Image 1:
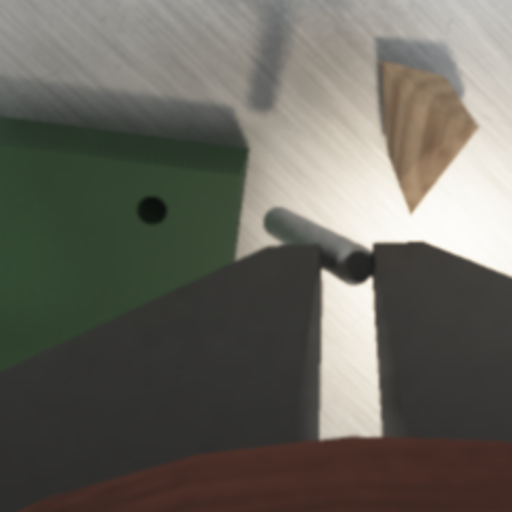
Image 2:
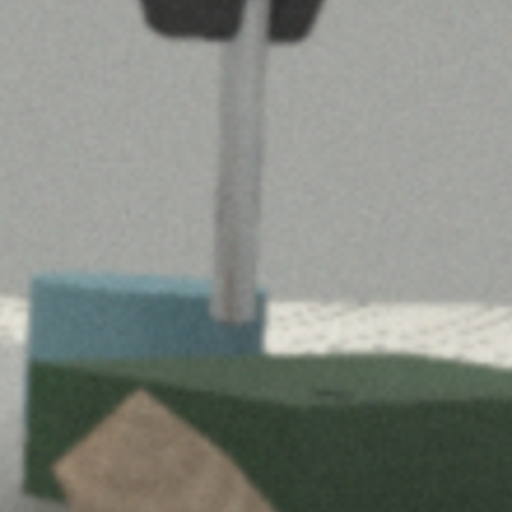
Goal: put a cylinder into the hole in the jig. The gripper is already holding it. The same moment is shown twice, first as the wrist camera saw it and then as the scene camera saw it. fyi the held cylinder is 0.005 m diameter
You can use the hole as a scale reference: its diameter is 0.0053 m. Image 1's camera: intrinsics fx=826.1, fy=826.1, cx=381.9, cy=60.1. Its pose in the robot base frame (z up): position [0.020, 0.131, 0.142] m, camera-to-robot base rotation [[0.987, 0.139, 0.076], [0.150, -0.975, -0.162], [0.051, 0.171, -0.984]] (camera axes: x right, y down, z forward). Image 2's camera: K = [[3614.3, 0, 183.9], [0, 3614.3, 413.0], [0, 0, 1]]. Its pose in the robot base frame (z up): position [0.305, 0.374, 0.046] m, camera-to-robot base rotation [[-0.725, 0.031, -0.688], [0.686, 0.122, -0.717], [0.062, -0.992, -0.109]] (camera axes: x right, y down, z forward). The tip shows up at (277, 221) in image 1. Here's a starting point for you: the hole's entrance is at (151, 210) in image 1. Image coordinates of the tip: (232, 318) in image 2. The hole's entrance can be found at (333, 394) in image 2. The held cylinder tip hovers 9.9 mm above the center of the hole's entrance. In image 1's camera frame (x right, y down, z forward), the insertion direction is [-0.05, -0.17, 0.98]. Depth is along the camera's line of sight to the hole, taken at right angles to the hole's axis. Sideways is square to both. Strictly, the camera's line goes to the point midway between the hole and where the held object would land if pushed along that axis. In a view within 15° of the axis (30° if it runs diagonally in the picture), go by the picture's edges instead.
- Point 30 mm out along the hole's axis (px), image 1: (104, 285)
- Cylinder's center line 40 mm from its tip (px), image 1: (356, 265)
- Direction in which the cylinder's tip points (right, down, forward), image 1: [-0.36, 0.05, 0.93]
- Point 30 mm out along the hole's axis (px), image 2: (349, 143)
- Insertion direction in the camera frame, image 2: [-0.06, 0.99, 0.11]
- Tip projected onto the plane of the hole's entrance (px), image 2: (227, 404)
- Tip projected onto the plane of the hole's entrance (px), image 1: (281, 201)
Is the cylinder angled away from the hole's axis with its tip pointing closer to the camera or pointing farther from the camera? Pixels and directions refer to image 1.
Farther
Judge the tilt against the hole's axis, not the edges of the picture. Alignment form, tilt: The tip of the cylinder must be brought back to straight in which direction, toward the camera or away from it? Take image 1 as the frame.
The tip must be brought back 19° toward the camera.
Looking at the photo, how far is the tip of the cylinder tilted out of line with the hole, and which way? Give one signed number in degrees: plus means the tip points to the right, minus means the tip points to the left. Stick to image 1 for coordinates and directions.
-11°
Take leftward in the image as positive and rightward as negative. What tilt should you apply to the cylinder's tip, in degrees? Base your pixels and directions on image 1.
-11°
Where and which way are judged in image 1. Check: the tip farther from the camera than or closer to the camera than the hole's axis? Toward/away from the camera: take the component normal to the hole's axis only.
Closer
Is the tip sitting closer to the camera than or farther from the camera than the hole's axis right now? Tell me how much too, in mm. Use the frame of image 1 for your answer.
Closer, 10 mm
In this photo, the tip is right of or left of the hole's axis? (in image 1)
Right
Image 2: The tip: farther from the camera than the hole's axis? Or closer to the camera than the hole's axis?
Closer
